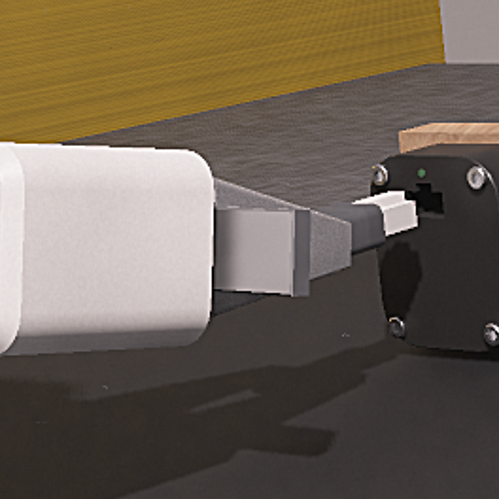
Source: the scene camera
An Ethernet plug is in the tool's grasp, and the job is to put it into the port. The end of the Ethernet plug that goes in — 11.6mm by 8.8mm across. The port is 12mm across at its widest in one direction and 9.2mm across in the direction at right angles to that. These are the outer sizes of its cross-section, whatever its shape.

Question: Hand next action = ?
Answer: It's lined up and straight, so guide it straight in.

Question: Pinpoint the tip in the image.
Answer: (399, 212)

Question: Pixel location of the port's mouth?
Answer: (425, 204)

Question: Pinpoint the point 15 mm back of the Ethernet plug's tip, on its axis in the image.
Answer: (361, 224)

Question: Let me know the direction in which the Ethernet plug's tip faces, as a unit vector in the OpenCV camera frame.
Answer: [0.56, -0.18, 0.81]

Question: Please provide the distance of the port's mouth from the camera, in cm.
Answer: 62.9 cm

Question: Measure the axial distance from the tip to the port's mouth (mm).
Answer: 11 mm

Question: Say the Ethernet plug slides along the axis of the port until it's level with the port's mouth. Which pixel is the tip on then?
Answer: (425, 204)

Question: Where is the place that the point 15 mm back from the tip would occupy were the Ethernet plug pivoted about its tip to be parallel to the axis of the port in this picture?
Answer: (361, 224)

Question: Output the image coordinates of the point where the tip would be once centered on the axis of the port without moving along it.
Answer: (399, 212)
